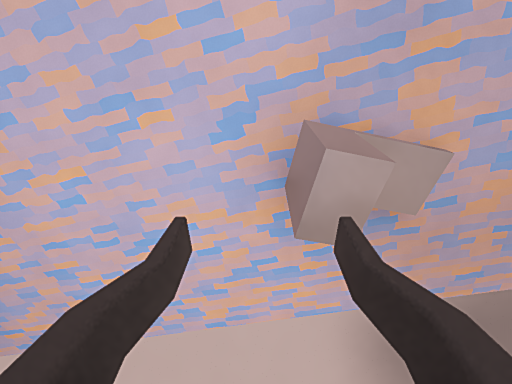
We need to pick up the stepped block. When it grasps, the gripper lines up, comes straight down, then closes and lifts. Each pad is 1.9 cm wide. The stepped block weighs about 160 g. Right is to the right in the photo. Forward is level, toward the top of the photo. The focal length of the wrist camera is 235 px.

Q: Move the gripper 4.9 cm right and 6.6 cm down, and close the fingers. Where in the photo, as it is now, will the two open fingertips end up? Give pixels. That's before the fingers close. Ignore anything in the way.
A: [289, 172] and [382, 172]

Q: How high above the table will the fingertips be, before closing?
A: 3.4 cm

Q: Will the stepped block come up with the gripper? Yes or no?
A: Yes
